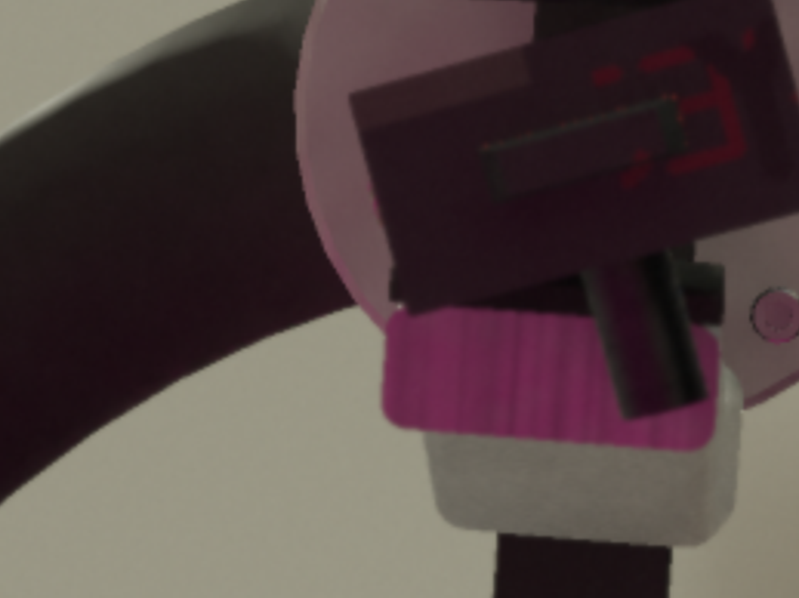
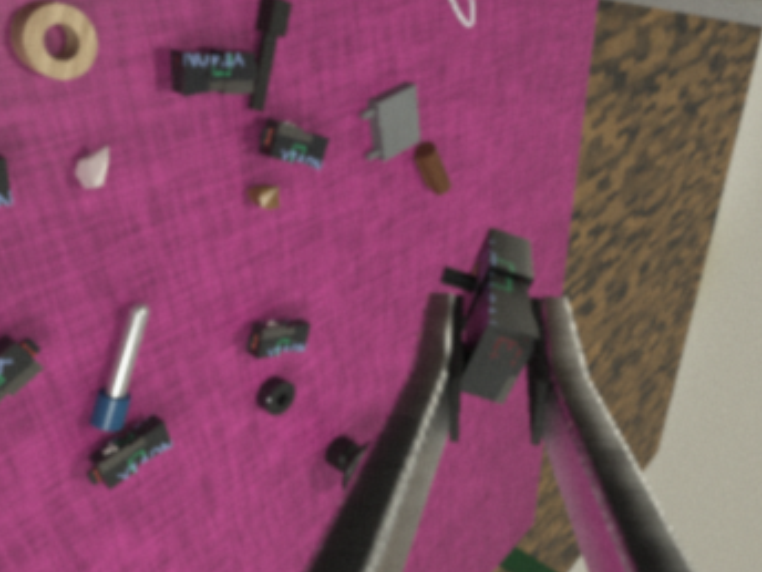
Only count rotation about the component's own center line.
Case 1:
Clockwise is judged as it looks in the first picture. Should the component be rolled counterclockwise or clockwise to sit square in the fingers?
clockwise
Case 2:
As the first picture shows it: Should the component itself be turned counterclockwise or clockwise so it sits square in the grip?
clockwise
